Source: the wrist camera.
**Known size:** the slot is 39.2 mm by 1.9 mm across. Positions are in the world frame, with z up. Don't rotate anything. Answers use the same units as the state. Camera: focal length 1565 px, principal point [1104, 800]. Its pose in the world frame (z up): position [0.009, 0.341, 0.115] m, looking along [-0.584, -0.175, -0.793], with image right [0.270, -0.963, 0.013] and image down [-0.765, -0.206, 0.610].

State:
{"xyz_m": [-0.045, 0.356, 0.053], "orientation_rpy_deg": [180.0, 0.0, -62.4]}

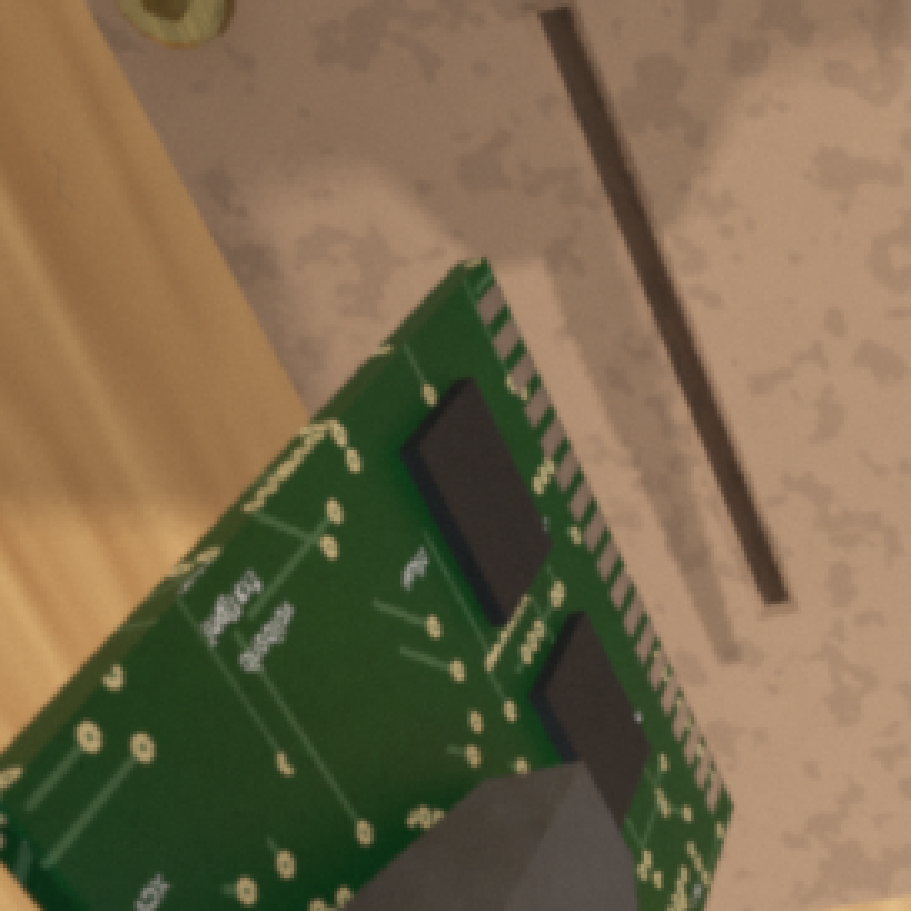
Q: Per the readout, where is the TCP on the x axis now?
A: -0.045 m
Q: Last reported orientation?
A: [180.0, 0.0, -62.4]
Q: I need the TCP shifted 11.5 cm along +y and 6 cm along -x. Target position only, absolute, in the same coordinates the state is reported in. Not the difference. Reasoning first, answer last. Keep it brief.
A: Now at [-0.045, 0.356, 0.053]
Move by [-0.060, 0.115, 0.000]
x: -0.045 - 0.060 = -0.105
y: 0.356 + 0.115 = 0.471
z: 0.053 + 0.000 = 0.053
Final answer: [-0.105, 0.471, 0.053]
